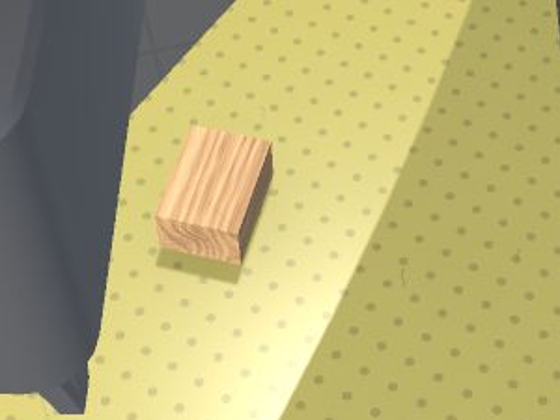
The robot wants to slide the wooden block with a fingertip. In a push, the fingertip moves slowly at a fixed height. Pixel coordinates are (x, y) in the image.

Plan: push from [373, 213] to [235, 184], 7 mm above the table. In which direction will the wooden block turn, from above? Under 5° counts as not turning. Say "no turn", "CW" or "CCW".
CCW
